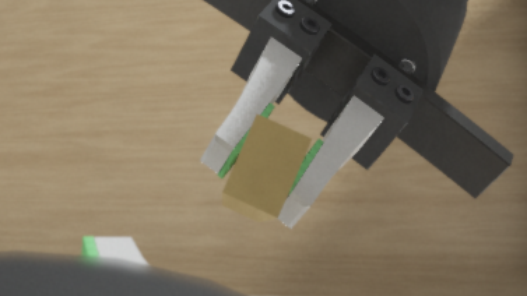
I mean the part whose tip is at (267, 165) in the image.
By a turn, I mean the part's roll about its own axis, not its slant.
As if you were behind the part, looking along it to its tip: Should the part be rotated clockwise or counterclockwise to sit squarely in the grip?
Counterclockwise
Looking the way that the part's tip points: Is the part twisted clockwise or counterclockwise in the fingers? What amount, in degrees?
Clockwise, 12°
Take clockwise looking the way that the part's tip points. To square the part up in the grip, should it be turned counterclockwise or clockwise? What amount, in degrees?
Counterclockwise, 12°
